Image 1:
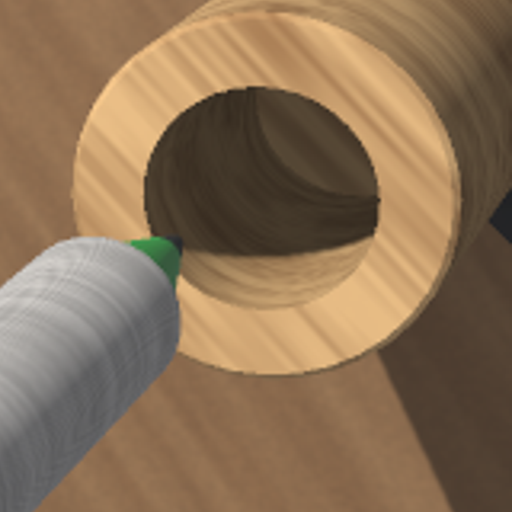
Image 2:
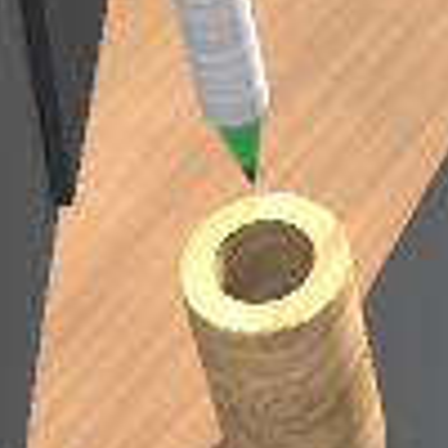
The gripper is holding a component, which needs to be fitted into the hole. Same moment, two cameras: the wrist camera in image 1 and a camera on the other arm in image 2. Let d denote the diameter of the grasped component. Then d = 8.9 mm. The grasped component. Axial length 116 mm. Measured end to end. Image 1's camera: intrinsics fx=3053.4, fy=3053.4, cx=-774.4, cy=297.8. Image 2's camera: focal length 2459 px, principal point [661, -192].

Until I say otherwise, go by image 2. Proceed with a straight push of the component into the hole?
Yes. It's lined up and straight, so guide it straight in.
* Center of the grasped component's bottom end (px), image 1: [175, 242]
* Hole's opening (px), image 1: [259, 199]
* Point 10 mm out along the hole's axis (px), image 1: [220, 238]
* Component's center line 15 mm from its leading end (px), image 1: [104, 309]
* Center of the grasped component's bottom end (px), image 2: [252, 179]
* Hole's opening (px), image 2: [263, 261]
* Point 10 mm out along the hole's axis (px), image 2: [252, 216]
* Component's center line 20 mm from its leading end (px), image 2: [230, 83]
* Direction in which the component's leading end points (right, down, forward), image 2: [0.03, 0.72, 0.69]
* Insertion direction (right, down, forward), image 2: [0.03, 0.72, 0.70]
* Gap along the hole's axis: 16.1 mm
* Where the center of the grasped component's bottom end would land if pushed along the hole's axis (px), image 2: [269, 251]
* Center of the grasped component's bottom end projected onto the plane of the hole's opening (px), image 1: [241, 179]
